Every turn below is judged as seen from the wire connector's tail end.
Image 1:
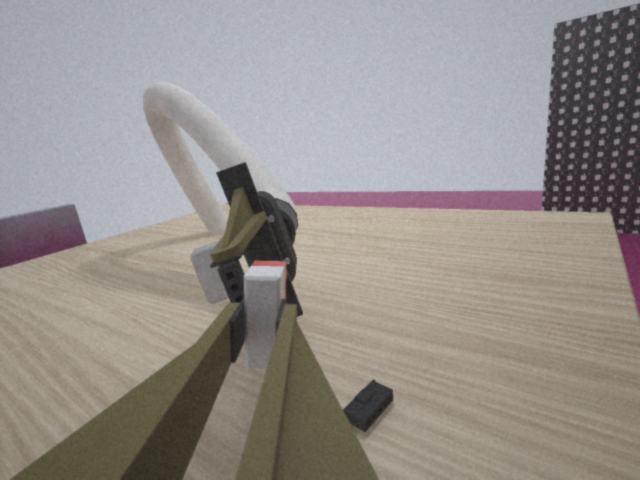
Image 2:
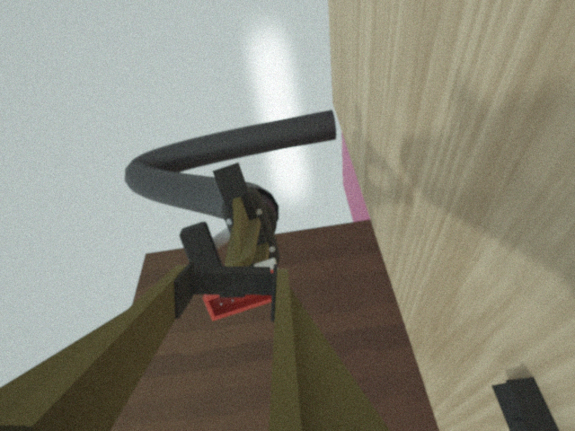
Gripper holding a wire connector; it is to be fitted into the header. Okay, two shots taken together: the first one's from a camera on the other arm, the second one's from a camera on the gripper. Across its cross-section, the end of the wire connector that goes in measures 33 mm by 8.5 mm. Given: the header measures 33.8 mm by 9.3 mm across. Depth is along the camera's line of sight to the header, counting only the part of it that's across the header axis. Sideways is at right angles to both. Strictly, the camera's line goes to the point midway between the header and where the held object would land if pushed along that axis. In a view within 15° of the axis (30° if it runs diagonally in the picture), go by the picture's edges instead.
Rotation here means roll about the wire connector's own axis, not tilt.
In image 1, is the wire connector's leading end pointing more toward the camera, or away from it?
toward
